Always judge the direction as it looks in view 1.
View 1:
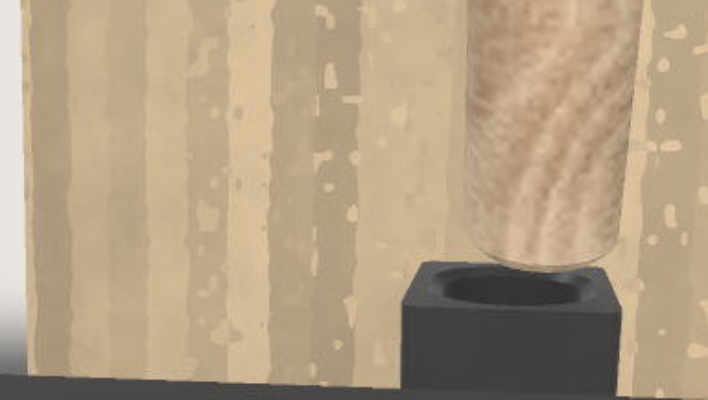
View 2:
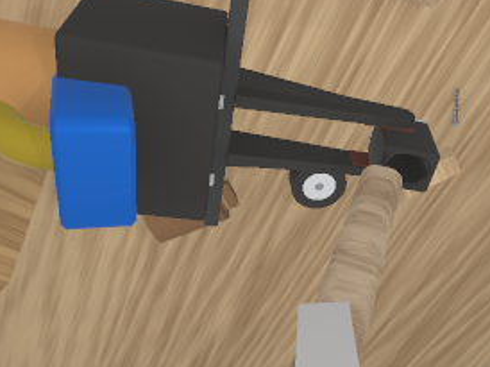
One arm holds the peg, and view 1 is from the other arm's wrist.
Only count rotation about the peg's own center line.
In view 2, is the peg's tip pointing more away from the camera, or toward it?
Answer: away

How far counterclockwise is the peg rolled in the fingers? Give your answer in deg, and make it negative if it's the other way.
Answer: -9
